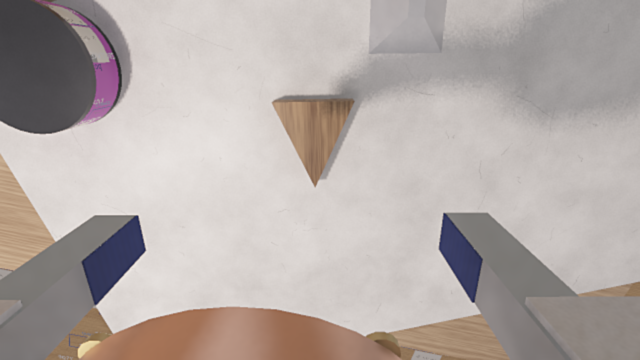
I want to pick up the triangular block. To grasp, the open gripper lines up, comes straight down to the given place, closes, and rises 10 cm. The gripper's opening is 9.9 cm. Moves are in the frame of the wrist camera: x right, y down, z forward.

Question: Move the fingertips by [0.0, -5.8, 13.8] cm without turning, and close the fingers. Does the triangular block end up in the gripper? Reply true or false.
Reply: true

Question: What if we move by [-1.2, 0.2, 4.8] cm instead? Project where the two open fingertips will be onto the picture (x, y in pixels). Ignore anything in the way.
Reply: [172, 220] and [378, 218]

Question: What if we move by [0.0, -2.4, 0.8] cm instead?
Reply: [155, 162] and [431, 160]
